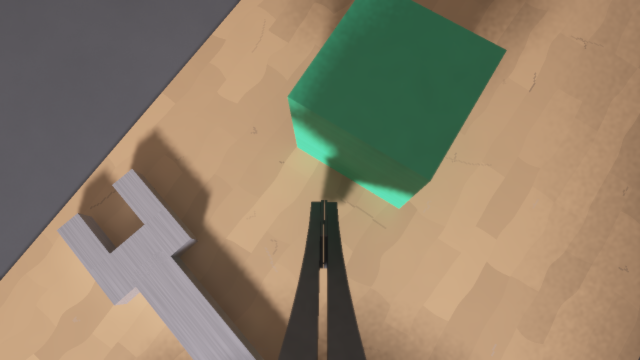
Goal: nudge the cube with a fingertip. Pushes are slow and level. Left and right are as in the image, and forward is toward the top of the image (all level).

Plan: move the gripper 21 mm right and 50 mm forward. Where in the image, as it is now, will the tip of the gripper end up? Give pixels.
(368, 110)

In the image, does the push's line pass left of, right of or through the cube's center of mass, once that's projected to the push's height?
Left of it

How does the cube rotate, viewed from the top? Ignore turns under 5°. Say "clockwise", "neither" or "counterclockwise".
clockwise

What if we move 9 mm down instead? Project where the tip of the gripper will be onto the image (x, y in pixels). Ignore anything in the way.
(324, 218)

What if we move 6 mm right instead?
(337, 216)

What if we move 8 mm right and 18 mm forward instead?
(340, 176)

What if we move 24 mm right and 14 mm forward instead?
(376, 184)

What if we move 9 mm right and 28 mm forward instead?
(342, 155)
